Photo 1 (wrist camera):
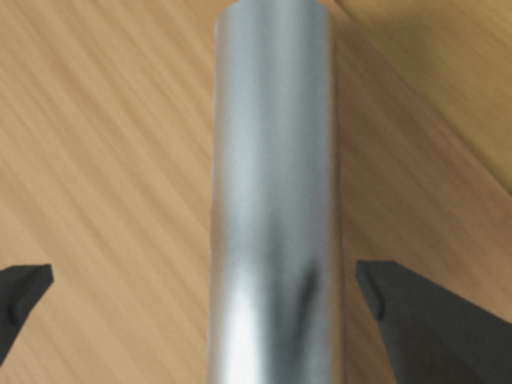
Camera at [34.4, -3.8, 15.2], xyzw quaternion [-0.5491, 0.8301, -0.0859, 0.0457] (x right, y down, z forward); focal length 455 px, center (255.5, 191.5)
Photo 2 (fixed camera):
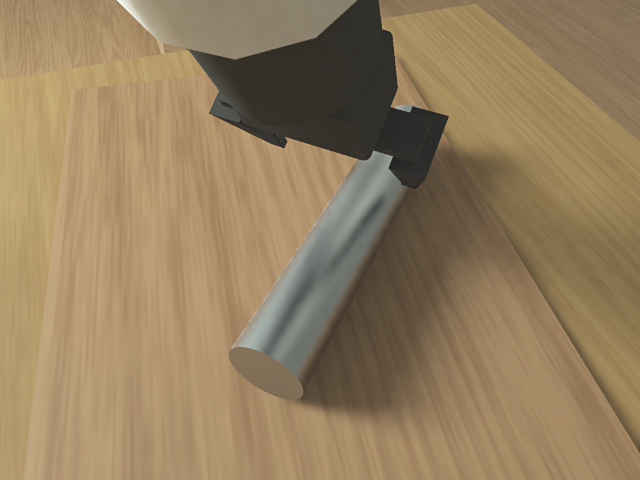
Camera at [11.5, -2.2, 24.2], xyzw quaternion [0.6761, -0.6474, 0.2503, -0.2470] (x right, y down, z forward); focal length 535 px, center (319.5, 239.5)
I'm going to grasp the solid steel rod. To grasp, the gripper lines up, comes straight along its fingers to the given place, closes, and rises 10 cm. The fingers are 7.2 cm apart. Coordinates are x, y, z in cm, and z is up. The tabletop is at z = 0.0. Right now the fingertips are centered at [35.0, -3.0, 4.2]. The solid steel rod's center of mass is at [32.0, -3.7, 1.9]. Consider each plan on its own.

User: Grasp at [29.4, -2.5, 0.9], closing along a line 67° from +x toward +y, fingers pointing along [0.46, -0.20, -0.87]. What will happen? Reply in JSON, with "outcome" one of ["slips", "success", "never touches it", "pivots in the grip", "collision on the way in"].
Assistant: {"outcome": "pivots in the grip"}

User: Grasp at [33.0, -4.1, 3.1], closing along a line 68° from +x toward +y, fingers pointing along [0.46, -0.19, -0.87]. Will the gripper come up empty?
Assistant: Yes.
